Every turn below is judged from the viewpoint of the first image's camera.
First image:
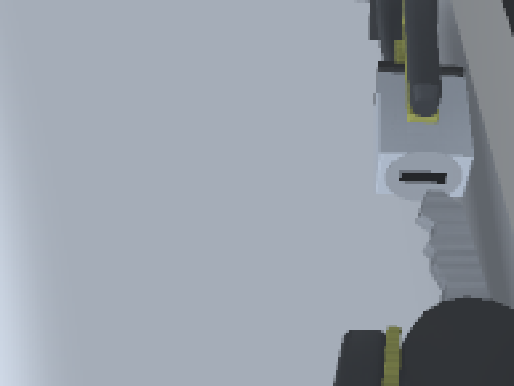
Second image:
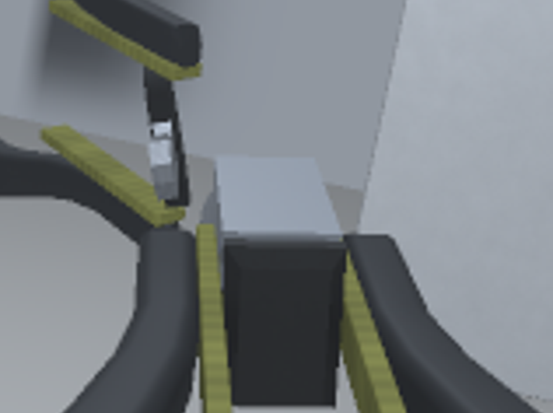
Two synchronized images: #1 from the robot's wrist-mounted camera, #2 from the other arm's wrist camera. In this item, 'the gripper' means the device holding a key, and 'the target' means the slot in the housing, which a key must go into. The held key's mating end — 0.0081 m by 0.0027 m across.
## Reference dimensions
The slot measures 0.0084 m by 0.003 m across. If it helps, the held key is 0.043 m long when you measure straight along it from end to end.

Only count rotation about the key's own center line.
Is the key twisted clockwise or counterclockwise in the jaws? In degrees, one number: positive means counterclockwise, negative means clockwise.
-16
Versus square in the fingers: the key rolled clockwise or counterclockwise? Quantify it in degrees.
16° clockwise
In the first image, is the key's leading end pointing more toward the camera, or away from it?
away
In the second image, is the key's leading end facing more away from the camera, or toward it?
toward
